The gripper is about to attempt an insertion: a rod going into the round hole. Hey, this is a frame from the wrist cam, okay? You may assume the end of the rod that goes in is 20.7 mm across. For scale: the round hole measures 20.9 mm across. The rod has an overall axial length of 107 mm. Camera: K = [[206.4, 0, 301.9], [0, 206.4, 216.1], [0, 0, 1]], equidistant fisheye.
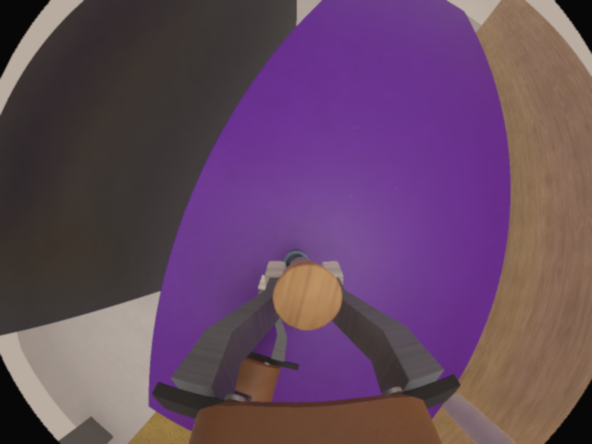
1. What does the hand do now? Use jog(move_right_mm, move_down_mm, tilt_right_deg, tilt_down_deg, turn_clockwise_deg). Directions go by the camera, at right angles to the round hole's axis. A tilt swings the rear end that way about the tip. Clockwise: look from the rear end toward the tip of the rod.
jog(-4.2, -0.3, 0, 2, 0)
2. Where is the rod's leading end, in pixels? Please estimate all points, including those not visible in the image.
[301, 268]
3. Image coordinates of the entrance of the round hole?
[296, 263]
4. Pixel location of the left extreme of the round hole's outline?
[286, 263]
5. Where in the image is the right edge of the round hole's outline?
[306, 263]
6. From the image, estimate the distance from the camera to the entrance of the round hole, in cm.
21.3 cm
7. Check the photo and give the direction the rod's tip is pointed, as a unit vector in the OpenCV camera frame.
[-0.02, 0.16, 0.99]
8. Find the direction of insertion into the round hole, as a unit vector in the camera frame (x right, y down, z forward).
[-0.03, 0.12, 0.99]
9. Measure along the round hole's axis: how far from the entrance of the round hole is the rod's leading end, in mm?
Unclear from nearly end-on: roughly 36 to 58 mm. A look from the side would settle it.
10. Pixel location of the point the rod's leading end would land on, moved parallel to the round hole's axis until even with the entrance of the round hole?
[300, 264]
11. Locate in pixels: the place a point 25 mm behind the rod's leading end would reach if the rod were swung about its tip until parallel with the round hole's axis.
[302, 273]
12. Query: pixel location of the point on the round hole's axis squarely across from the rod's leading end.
[296, 268]
